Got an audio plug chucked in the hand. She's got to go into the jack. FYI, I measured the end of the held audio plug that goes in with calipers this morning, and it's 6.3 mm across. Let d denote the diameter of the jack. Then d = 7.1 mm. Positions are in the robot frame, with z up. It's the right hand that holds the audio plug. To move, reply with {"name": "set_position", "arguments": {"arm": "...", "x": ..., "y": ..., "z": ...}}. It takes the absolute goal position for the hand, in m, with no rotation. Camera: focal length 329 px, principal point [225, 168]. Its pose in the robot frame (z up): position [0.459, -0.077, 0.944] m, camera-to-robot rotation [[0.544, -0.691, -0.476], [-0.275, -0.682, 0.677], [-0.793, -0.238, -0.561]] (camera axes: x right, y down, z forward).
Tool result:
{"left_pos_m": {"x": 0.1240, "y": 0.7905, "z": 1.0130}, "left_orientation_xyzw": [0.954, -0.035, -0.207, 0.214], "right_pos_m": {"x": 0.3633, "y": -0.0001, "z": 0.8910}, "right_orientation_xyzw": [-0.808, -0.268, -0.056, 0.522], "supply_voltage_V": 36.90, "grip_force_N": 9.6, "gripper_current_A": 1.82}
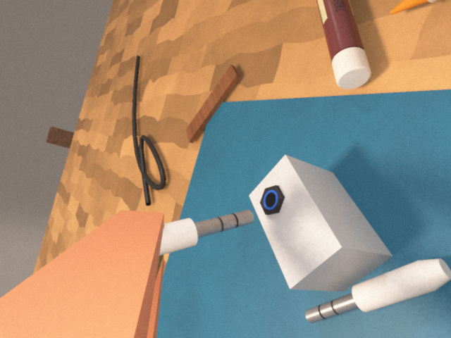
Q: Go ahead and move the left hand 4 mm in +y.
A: {"name": "set_position", "arguments": {"arm": "left", "x": 0.1240, "y": 0.7945, "z": 1.0130}}
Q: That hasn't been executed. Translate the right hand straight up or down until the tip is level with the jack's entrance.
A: {"name": "set_position", "arguments": {"arm": "right", "x": 0.3633, "y": -0.0001, "z": 0.8839}}
